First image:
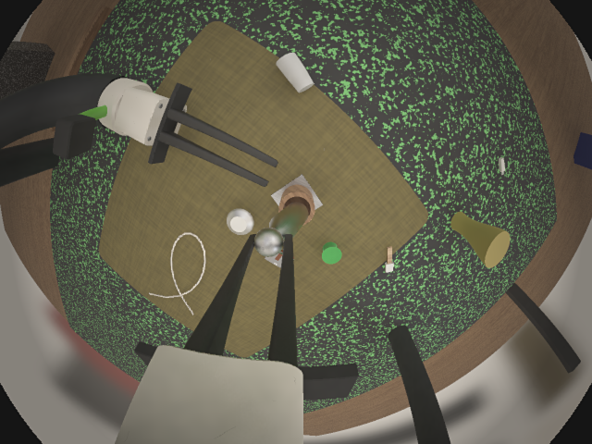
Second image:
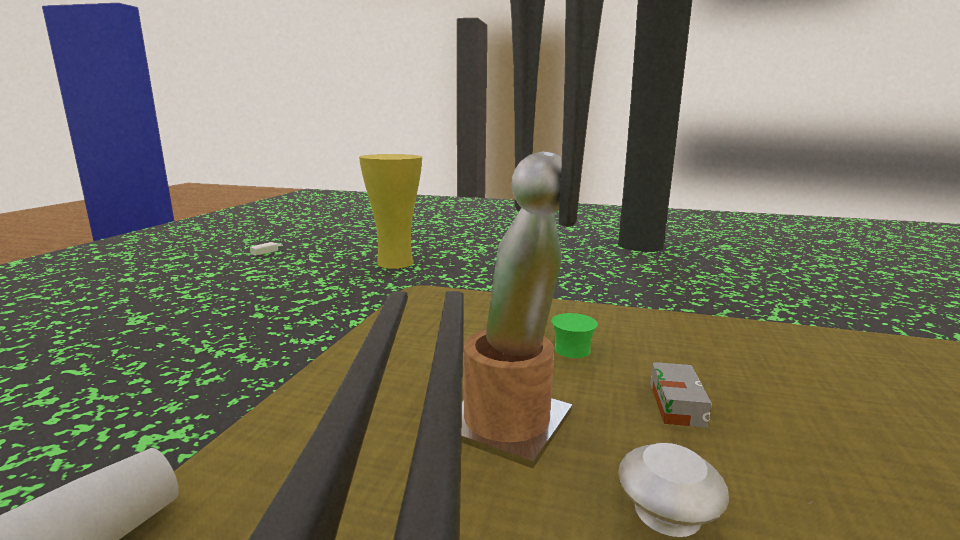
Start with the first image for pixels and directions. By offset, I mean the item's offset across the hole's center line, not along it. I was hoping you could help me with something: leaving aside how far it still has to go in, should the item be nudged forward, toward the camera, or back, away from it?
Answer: forward

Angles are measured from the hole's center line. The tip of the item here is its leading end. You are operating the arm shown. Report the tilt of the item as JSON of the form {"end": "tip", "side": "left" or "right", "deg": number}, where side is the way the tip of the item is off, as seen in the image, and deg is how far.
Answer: {"end": "tip", "side": "right", "deg": 16.9}

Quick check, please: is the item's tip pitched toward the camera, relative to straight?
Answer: No

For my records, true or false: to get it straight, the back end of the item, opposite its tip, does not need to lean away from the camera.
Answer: False

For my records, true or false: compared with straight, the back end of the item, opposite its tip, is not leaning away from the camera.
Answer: True
